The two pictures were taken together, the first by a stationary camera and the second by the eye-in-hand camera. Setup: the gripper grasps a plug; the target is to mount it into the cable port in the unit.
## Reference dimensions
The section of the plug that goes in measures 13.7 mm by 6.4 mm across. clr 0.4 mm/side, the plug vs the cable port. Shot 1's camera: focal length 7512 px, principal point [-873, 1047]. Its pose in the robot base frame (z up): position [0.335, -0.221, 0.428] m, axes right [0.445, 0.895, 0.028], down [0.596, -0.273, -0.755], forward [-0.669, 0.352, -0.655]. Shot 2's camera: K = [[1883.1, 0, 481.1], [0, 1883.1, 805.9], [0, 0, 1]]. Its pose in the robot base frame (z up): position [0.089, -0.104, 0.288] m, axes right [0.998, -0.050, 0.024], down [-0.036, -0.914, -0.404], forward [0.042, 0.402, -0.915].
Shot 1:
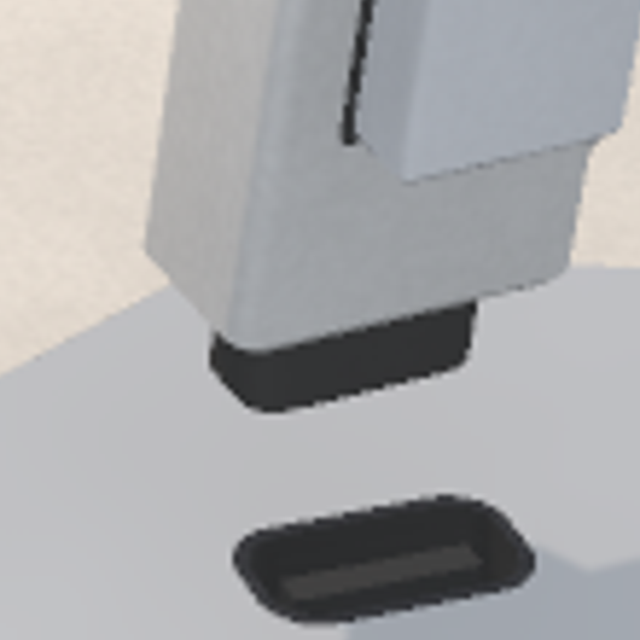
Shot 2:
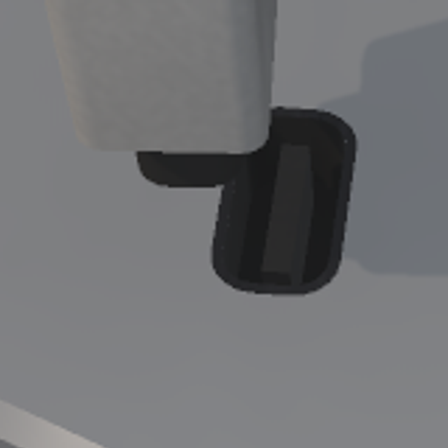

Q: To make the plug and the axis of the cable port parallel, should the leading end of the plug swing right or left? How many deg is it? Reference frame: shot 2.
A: 0 deg

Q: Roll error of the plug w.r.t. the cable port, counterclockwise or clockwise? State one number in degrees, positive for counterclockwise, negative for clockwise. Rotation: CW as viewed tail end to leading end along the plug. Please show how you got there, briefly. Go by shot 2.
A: Across its leading end, its midline runs from [144, 102] to [247, 104]
Matched to the cable port, that would run from [145, 99] to [247, 107]
So it's rolled about 4° counterclockwise
Final answer: 4

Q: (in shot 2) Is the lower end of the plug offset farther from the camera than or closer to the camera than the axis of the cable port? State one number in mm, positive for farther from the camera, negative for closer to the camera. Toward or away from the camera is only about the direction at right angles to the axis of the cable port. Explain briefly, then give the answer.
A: Shot 2: leading end at [196, 103], cable port at [285, 199]
Shot 1: leading end at [338, 361], cable port at [383, 560]
Let g be the gap along the axis, d the offset away from shot 2's camera, and s the offset to the right in shot 2
s ≈ -4.9 mm
In shot 2 it looks 6.0 mm out along the axis: 0.67 g + 0.75 d + 0.02 s = 6.0
In shot 1 it looks -4.1 mm across the axis (right is positive): 0.71 d + 0.71 s = -4.1
Solving: g = 10.1 mm, d = -0.9 mm
Final answer: -0.9

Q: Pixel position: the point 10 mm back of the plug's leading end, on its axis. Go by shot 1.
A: [364, 204]

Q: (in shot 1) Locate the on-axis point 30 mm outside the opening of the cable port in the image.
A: [465, 85]

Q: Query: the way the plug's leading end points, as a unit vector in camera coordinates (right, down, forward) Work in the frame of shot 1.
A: [-0.03, 0.76, 0.65]

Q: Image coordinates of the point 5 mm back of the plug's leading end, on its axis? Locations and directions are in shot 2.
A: [186, 41]

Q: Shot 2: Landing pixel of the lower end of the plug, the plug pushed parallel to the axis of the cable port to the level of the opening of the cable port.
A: [213, 216]

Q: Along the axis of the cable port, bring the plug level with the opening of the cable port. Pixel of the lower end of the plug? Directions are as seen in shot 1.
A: [313, 516]
